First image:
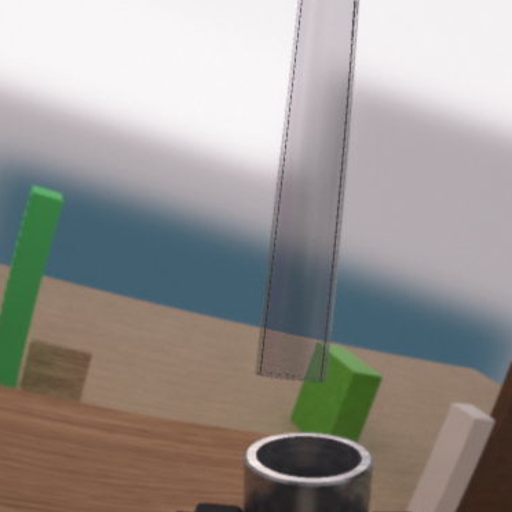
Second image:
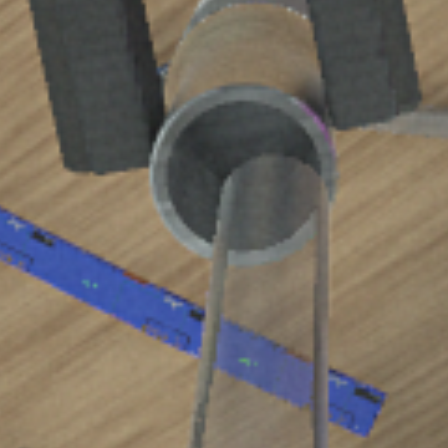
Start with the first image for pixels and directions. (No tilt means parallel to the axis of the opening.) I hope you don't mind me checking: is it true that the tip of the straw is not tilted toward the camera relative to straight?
No

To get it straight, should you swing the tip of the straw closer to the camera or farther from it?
farther

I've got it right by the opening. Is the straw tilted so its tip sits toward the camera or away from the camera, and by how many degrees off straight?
Tip toward the camera, 13°

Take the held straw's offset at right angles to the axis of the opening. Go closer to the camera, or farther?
Closer.

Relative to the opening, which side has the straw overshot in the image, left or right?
Left

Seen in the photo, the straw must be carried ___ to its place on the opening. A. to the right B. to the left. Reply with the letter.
A

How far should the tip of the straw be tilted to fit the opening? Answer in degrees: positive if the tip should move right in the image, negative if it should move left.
+4°

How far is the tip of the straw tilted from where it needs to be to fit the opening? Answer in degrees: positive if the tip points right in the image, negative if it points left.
-4°

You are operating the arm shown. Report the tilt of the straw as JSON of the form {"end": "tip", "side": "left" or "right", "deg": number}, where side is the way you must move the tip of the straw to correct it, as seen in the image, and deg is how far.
{"end": "tip", "side": "right", "deg": 4}
